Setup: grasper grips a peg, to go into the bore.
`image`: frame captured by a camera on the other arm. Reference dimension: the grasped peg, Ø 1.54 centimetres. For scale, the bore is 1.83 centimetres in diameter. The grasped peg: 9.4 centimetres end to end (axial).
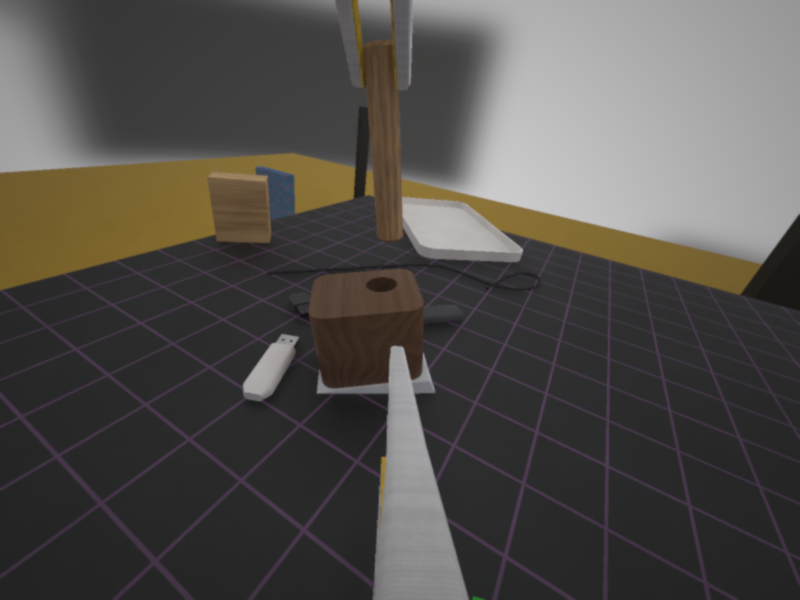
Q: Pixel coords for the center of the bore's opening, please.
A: [381, 284]

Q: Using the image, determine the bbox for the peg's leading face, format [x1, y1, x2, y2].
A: [380, 235, 400, 242]

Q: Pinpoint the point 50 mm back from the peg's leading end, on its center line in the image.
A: [385, 147]

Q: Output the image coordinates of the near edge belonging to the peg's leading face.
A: [390, 242]

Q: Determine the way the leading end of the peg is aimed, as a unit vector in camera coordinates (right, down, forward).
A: [0.05, 0.85, 0.52]

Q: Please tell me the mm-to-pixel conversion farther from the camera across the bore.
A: 0.8

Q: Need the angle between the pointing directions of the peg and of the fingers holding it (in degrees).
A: 21.8°

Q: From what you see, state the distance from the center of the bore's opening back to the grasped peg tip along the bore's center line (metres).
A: 0.0209 m

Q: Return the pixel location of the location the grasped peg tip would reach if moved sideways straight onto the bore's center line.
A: [379, 251]

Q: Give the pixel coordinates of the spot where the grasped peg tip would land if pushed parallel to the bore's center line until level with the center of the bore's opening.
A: [391, 270]

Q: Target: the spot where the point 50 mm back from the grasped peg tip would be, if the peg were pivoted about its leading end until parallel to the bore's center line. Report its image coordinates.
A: [386, 147]

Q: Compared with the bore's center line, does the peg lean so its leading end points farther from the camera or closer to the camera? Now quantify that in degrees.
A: Closer, 0.1°

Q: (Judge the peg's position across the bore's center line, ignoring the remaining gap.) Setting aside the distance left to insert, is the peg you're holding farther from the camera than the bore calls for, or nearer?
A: Farther

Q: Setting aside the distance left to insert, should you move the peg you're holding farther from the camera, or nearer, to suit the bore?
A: Nearer

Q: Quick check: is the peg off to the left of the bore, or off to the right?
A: It's off to the right.

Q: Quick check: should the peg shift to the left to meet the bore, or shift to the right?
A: It should shift to the left.
